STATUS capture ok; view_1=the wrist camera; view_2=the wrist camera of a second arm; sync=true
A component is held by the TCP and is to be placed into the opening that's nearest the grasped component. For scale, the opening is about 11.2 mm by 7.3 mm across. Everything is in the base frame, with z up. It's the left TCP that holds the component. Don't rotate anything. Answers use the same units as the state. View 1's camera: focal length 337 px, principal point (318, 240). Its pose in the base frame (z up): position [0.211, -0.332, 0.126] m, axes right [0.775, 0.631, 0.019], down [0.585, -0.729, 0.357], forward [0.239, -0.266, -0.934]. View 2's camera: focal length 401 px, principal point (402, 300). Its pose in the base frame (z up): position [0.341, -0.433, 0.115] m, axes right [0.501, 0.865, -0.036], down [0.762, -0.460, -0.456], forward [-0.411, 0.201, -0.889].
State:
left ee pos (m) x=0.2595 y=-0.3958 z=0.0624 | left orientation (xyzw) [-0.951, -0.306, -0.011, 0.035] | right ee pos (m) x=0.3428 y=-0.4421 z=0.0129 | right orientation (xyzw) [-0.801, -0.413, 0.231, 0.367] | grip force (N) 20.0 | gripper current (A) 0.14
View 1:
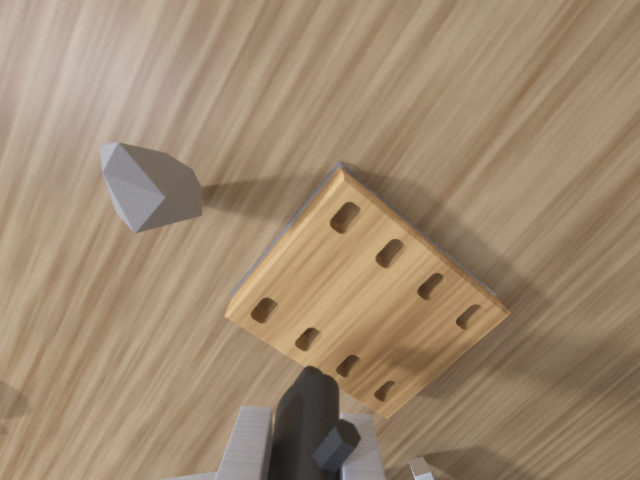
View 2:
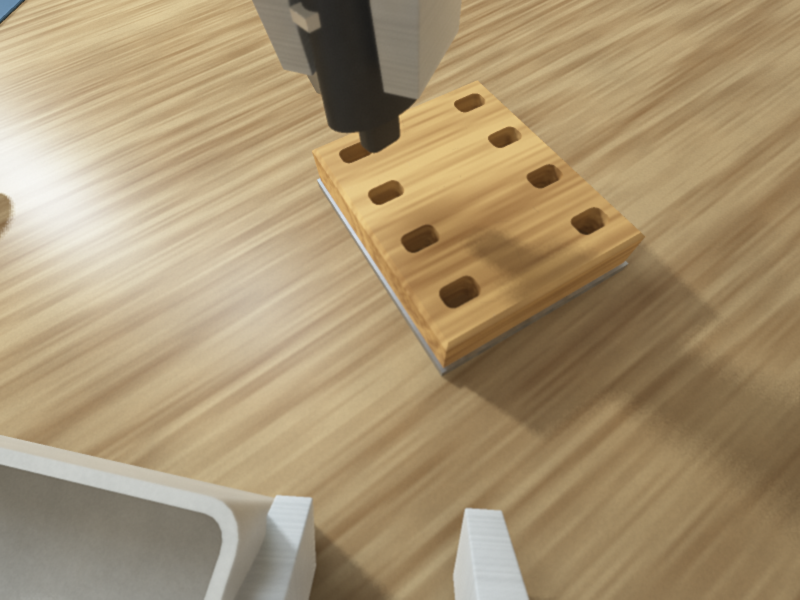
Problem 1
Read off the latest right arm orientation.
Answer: [-0.801, -0.413, 0.231, 0.367]
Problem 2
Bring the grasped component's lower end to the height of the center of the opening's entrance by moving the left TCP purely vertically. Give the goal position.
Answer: x=0.2595 y=-0.3958 z=0.0423
